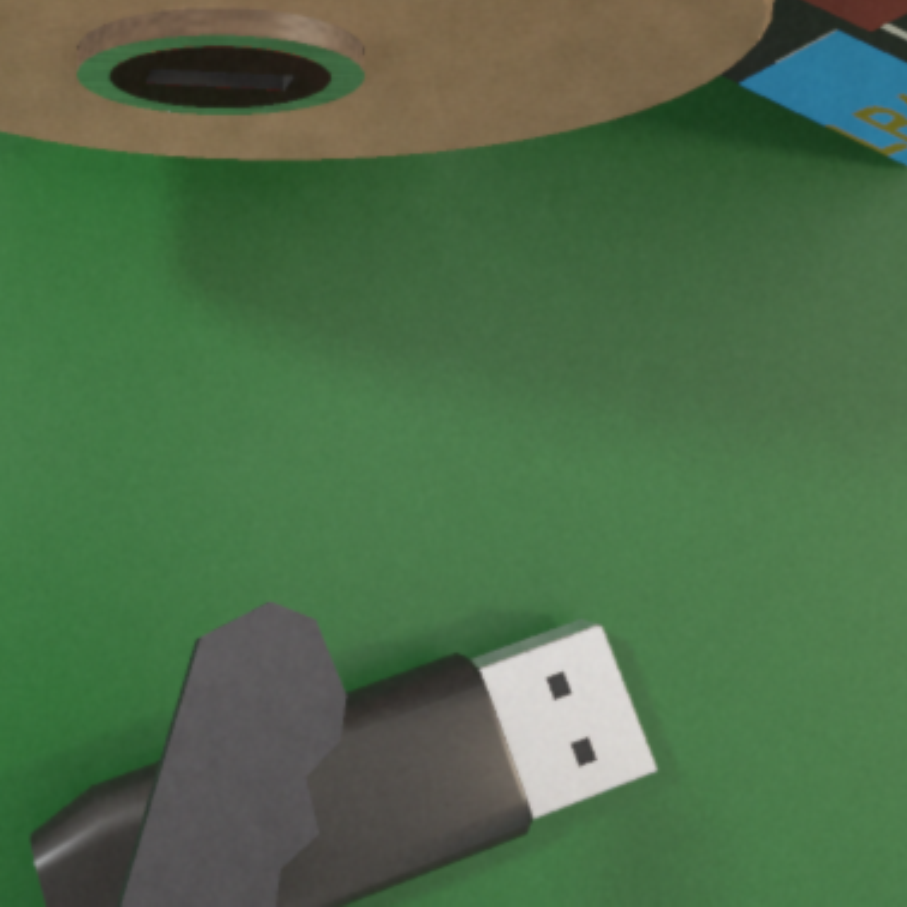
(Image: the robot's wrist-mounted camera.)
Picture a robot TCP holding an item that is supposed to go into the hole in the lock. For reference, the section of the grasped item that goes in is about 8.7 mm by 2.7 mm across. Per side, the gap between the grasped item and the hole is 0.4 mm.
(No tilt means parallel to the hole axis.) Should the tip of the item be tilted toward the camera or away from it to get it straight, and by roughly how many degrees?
Toward the camera, 11°

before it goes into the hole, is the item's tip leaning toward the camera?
no

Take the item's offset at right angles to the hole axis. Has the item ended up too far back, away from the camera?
No

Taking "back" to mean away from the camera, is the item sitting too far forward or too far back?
too far forward

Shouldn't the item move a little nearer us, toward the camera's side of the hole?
No

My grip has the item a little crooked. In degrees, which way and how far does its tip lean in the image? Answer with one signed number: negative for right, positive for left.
-17°

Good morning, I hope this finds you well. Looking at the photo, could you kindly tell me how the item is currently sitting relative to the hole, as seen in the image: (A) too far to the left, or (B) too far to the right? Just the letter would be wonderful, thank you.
B
